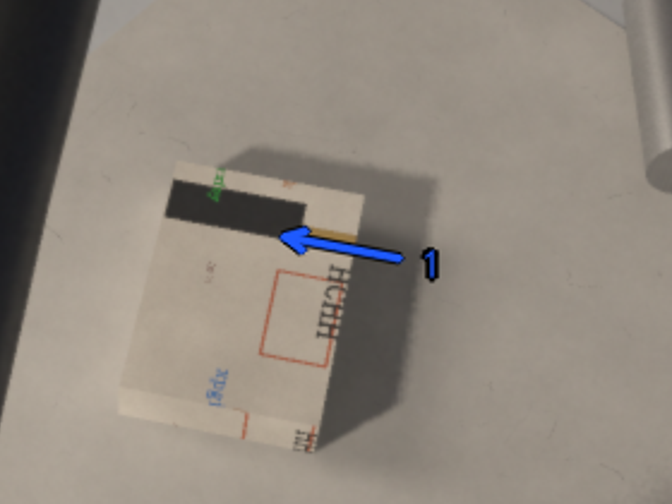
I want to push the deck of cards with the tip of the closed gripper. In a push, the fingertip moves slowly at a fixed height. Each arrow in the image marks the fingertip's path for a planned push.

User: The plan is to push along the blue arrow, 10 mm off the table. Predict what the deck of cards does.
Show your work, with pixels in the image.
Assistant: The push goes from [398, 258] to [285, 236].
In the image, it goes mostly left.
The center of mass is at [243, 303].
The push's line passes above the center of mass.
Pushing left, above the center of mass, turns it counterclockwise.
Answer: It slides, and turns counterclockwise by about 25° (seen from above).
